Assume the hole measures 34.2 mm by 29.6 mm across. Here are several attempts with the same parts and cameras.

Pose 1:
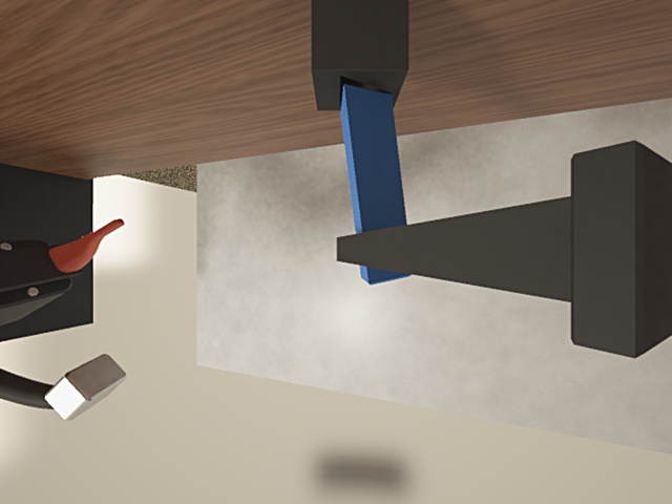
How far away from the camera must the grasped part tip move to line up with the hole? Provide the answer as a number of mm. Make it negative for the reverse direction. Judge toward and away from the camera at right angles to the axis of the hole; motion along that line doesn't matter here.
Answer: +8.4

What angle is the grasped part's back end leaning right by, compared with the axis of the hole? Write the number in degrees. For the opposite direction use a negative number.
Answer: +7

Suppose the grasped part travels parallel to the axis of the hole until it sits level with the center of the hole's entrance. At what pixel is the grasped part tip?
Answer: (358, 85)

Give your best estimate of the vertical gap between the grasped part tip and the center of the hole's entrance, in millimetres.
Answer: 6.3 mm

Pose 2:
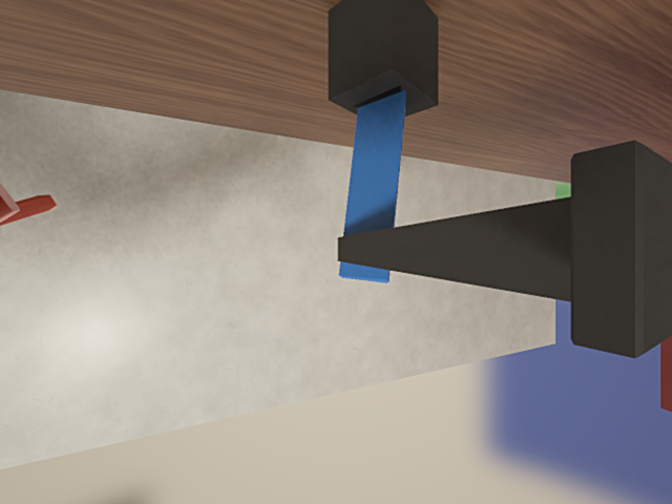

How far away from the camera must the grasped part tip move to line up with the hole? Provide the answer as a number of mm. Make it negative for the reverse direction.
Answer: +1.2

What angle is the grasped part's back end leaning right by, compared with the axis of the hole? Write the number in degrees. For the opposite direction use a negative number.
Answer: -5

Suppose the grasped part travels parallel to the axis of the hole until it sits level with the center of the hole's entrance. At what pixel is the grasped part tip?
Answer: (389, 101)

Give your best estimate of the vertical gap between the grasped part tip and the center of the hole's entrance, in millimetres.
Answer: 2.6 mm

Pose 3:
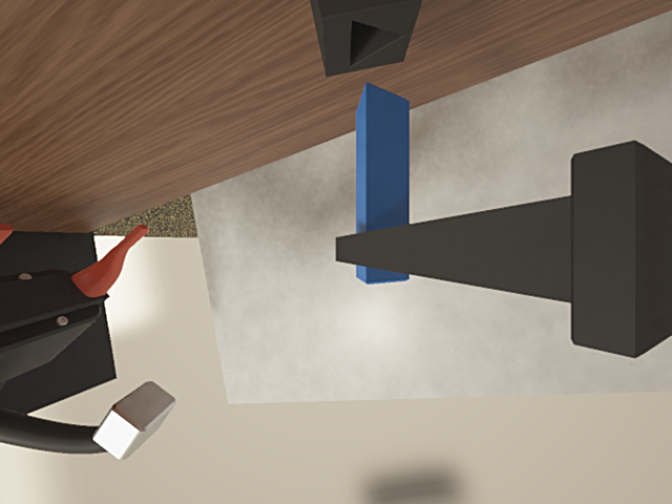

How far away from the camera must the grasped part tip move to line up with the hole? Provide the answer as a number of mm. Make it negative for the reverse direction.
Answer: -3.4

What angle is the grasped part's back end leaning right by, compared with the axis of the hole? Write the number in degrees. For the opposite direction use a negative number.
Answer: -12

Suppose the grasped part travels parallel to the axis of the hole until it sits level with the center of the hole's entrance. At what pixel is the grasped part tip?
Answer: (366, 48)

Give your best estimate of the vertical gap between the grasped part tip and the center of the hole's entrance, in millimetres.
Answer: 29.1 mm

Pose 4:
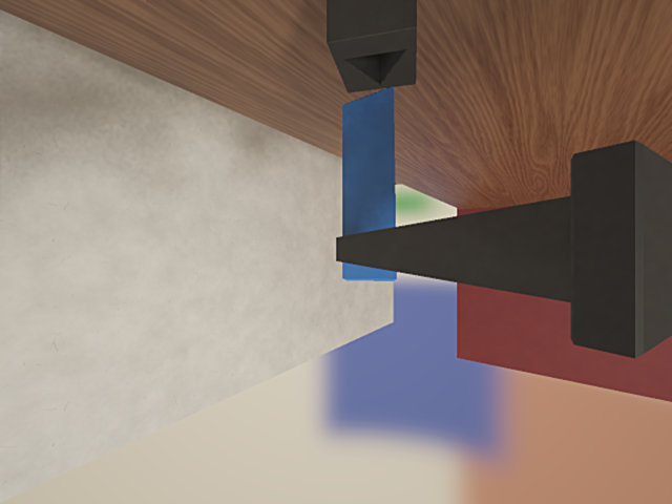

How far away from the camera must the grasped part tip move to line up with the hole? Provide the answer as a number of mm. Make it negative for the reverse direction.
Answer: -3.7

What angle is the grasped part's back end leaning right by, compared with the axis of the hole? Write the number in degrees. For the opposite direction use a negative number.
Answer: +1

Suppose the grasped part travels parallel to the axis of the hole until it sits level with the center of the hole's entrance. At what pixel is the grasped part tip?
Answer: (374, 70)

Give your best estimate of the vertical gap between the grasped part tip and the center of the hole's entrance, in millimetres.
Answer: 18.8 mm

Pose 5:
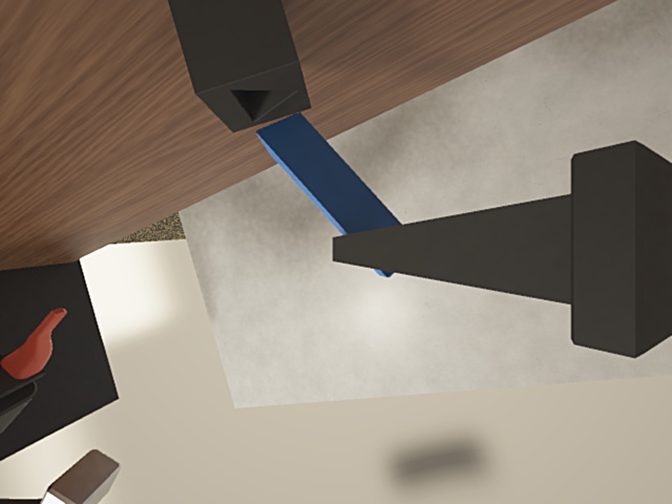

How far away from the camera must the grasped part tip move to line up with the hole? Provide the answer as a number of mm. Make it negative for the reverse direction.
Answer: -12.9

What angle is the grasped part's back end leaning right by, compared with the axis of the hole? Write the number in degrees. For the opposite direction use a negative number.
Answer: +25

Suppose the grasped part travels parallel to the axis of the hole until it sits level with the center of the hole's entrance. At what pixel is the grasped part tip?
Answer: (269, 113)

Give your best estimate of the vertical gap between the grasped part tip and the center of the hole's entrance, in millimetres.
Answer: 11.0 mm
